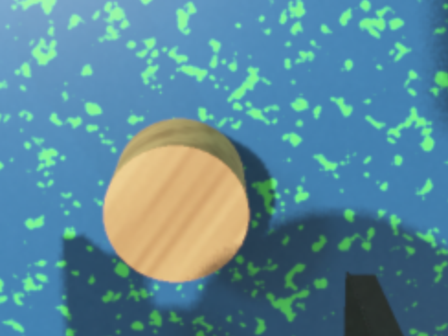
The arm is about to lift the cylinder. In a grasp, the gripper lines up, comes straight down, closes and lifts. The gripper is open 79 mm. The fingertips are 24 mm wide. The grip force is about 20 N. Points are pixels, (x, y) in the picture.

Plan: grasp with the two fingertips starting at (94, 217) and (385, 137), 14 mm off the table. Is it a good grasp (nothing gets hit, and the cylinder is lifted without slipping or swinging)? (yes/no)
yes
